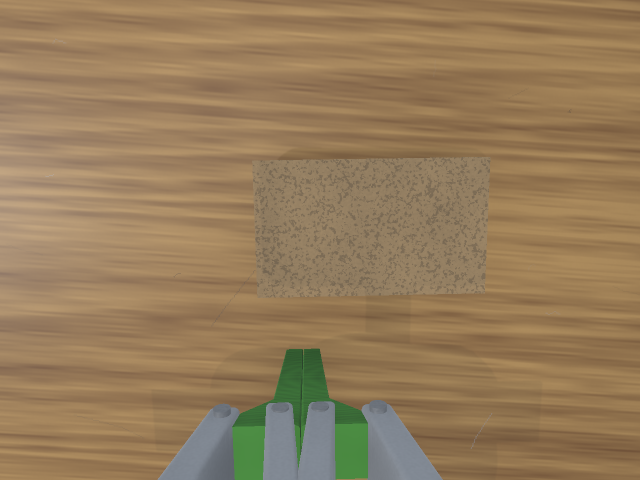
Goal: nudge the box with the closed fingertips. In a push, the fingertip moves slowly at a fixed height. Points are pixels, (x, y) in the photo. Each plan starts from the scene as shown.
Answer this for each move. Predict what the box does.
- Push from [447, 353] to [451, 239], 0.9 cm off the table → It slides, and turns counterclockwise by about 25° (seen from above).
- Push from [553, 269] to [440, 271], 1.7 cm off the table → It slides, and turns clockwise by about 5° (seen from above).
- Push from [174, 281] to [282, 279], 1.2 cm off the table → It slides, and turns counterclockwise by about 5° (seen from above).
